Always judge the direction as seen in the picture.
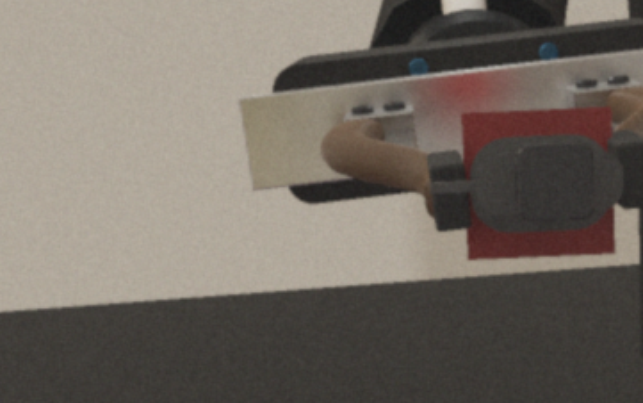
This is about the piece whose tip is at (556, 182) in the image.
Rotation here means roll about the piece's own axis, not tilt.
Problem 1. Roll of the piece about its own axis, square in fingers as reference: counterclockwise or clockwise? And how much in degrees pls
clockwise, 4.3°
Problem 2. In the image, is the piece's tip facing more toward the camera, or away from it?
toward
